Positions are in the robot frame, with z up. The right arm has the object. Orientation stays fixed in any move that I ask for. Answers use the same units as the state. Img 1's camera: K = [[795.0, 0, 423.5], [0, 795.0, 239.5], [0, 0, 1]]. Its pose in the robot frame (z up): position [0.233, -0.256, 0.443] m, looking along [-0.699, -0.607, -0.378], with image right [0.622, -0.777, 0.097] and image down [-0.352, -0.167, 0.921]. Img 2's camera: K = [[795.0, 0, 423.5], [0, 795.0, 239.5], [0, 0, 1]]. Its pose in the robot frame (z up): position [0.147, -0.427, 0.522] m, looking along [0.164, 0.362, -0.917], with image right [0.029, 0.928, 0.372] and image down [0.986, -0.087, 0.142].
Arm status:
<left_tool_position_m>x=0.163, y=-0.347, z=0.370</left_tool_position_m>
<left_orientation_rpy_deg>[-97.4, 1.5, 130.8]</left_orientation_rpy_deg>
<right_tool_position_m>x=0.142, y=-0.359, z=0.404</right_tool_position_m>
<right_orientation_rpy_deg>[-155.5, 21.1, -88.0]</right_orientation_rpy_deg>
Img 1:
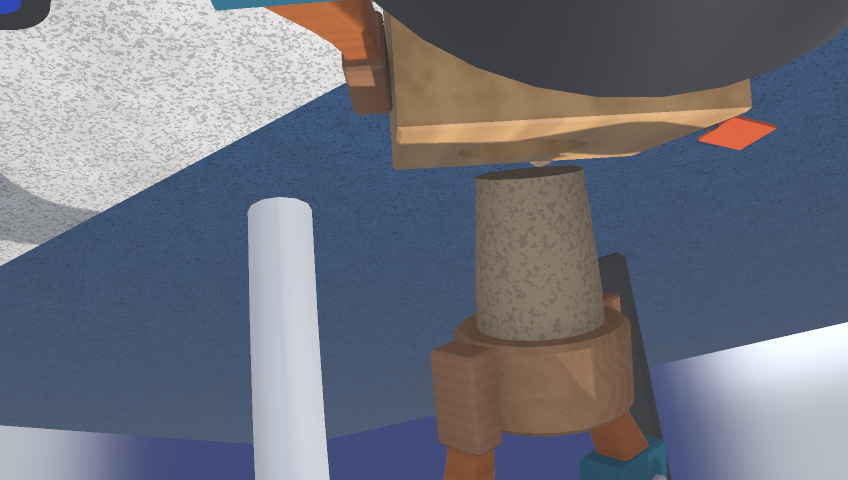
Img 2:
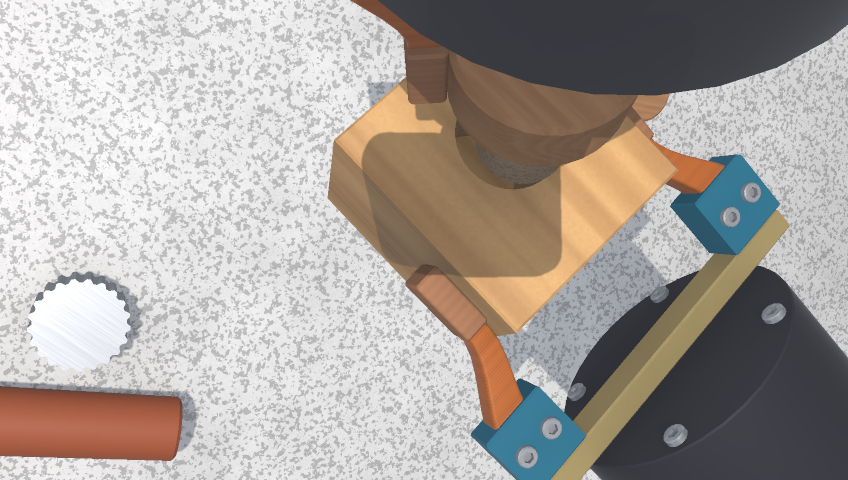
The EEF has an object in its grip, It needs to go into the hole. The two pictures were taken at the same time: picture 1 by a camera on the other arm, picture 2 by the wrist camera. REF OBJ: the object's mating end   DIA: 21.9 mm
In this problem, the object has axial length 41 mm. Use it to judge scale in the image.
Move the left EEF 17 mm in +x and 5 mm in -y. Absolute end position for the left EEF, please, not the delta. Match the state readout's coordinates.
x=0.180, y=-0.352, z=0.370
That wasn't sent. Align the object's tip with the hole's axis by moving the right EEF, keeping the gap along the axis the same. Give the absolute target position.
x=0.140, y=-0.360, z=0.403
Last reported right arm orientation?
[-155.5, 21.1, -88.0]
